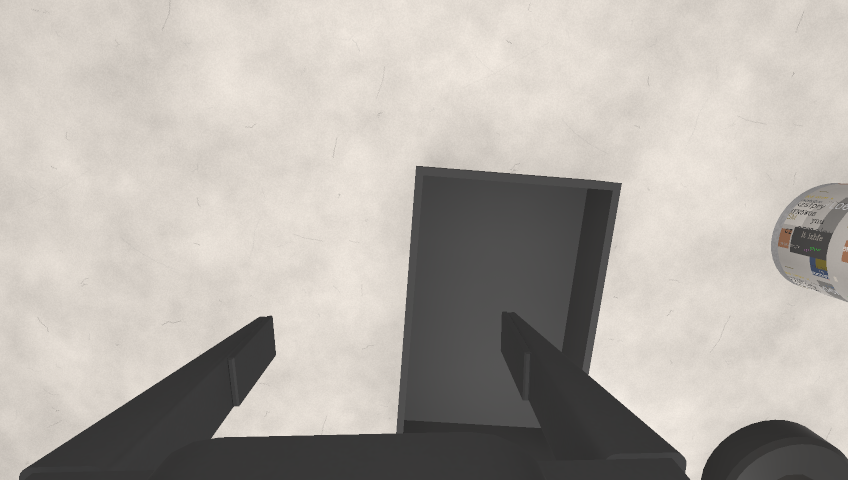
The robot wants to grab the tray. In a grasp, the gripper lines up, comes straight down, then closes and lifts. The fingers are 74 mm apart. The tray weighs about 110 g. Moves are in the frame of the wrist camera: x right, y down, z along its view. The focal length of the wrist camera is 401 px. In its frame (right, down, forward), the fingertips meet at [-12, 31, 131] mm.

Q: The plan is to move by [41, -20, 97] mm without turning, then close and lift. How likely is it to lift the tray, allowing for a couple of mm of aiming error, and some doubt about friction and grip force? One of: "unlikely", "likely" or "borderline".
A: borderline

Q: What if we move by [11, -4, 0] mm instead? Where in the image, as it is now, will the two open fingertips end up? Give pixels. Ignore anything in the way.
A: [308, 323] and [534, 319]

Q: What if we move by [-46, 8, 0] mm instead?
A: [133, 358] and [360, 354]

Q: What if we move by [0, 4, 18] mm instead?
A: [292, 334] and [491, 331]

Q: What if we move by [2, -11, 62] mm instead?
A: [326, 280] and [480, 278]

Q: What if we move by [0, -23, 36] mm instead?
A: [307, 259] and [484, 257]

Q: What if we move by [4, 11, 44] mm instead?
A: [322, 336] and [491, 333]

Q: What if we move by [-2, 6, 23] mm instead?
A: [291, 336] and [483, 332]

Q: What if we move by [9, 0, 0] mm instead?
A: [301, 335] and [527, 331]
